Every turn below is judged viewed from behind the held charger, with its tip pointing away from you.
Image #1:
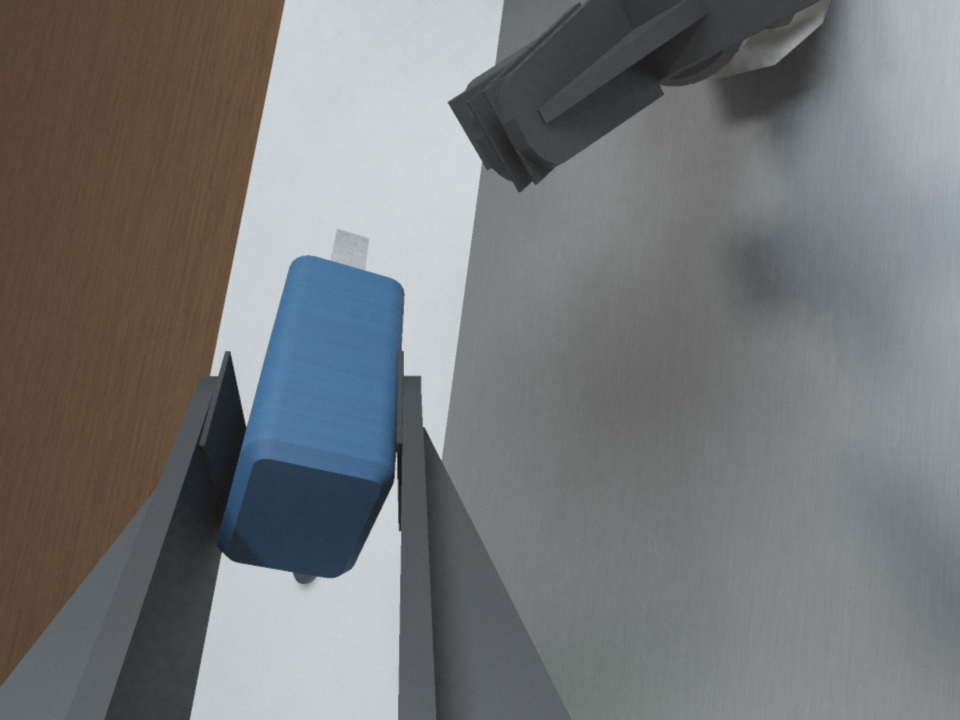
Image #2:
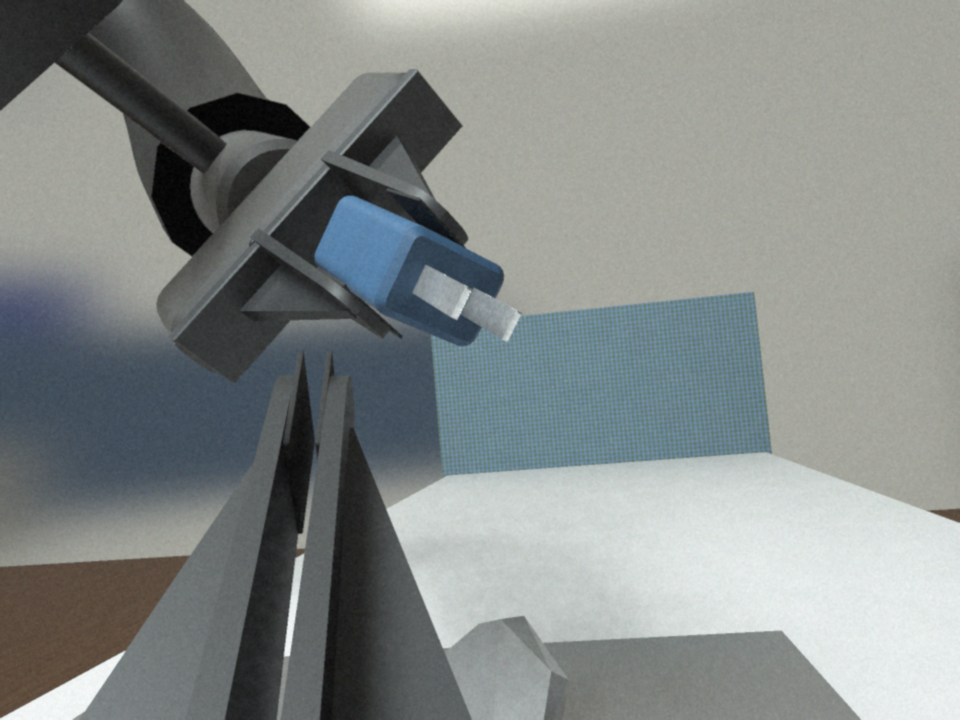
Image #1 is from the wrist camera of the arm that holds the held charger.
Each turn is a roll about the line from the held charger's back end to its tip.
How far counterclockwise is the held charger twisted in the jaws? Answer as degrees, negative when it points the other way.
-18

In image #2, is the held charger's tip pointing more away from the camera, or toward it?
toward
